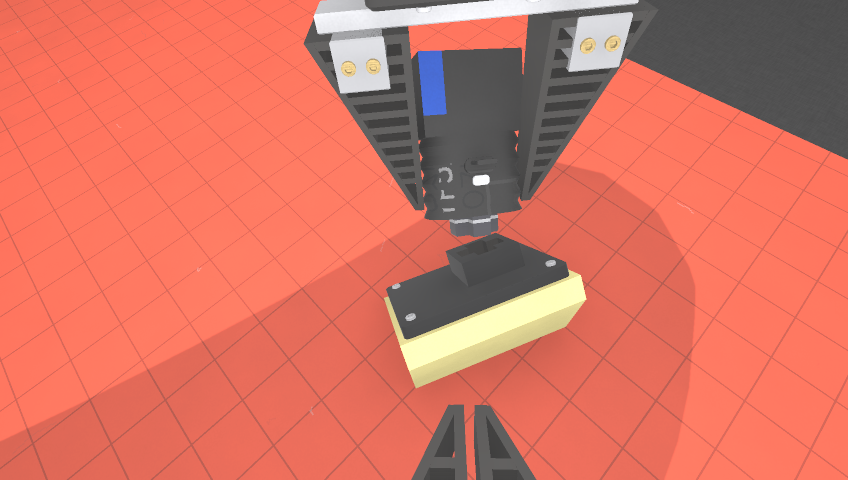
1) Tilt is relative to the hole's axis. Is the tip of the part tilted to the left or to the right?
The tip is tilted to the left.

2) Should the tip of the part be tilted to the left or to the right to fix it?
The tip should be tilted to the right.

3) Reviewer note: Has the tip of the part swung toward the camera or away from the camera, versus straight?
The tip has swung 3° toward the camera.

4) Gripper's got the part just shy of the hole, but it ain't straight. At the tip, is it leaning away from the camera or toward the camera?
Toward
